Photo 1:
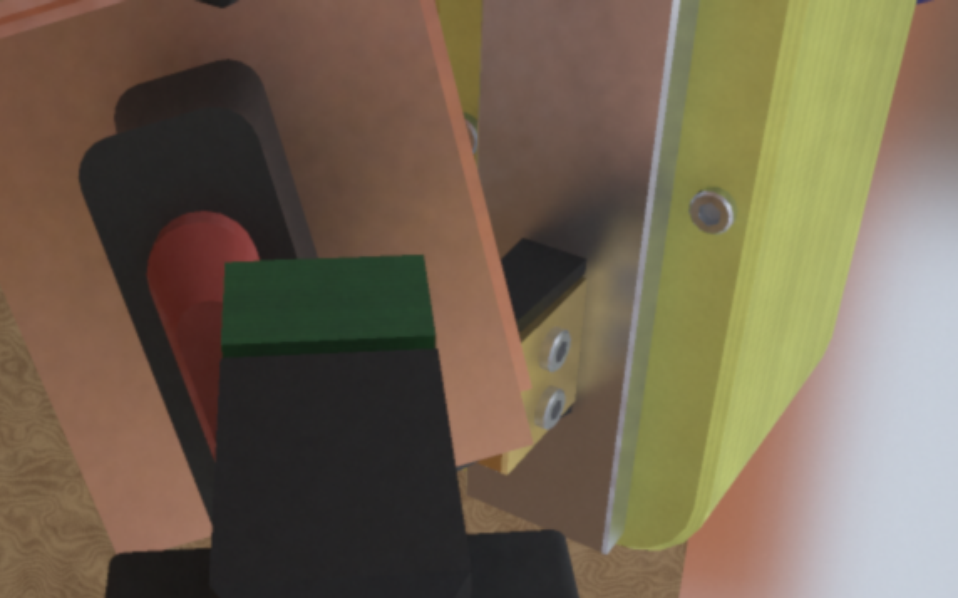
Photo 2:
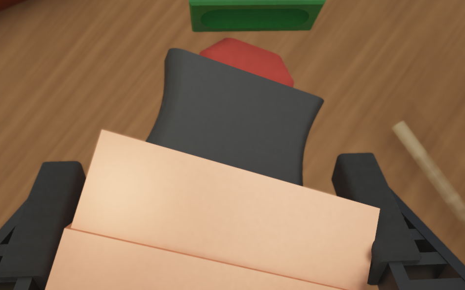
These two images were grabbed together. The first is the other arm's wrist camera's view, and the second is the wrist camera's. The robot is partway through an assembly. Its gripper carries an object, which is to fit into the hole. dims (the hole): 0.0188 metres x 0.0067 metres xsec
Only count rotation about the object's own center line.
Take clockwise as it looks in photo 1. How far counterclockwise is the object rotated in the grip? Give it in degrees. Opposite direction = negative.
14
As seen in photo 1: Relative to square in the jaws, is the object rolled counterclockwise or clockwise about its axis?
counterclockwise
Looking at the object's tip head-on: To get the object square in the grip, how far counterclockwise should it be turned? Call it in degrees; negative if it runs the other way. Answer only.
-14
